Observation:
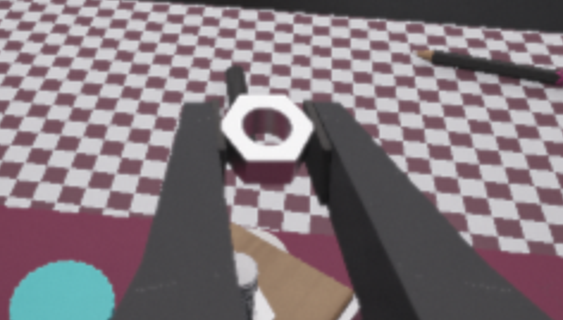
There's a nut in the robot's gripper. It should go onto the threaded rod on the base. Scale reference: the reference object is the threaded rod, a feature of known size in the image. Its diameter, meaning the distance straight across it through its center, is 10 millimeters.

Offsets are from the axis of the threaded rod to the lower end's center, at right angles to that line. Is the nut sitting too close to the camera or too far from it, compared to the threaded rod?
Too far
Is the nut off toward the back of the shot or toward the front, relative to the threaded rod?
Toward the back
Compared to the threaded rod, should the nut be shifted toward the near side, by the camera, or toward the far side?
Toward the near side, 2 mm.
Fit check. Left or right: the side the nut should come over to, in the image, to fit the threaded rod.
Left
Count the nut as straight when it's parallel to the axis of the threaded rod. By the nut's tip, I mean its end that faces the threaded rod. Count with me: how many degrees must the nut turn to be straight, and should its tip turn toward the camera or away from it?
10 degrees, toward the camera.
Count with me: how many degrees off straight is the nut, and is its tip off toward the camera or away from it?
10 degrees, away from the camera.
